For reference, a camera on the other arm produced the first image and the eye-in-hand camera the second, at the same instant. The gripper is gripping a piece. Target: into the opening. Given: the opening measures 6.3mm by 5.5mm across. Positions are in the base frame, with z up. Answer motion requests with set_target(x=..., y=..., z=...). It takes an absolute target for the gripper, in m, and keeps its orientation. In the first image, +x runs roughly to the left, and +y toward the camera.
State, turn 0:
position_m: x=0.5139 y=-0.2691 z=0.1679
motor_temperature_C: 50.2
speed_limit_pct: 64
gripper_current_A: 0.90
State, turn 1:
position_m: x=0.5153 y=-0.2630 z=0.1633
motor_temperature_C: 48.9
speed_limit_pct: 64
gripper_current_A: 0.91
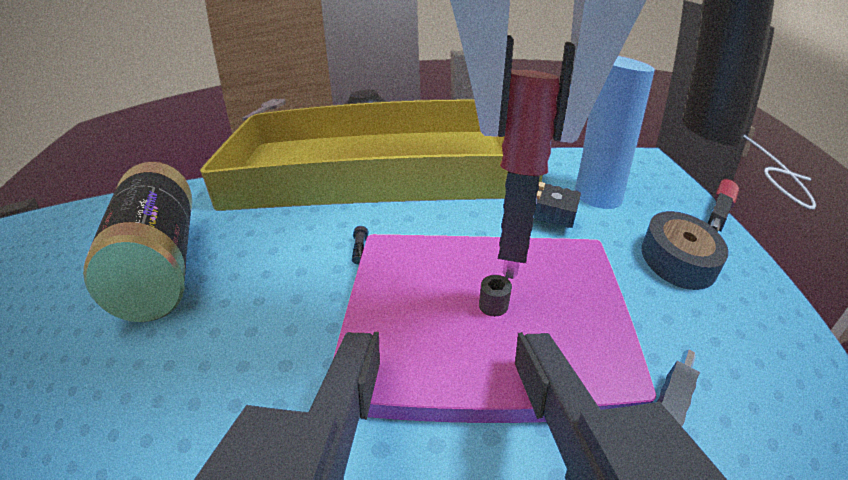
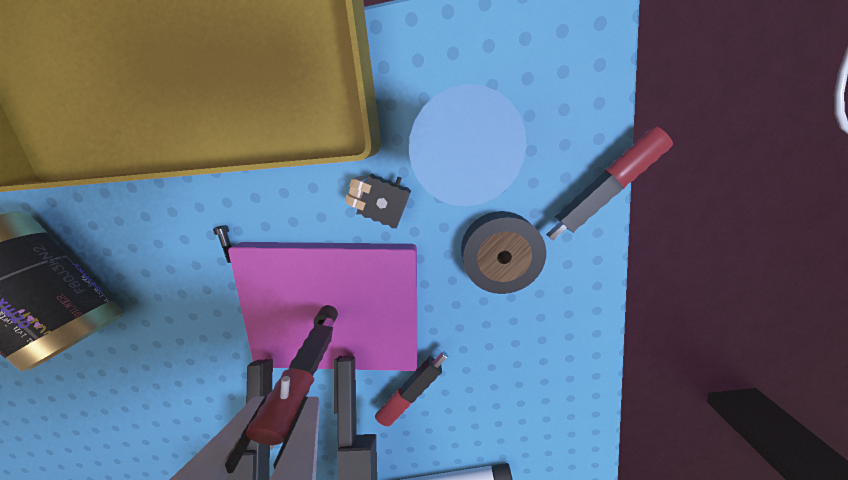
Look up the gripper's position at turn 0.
x=0.5139 y=-0.2691 z=0.1679

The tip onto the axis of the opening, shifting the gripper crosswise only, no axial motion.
set_target(x=0.5199, y=-0.2598, z=0.1633)
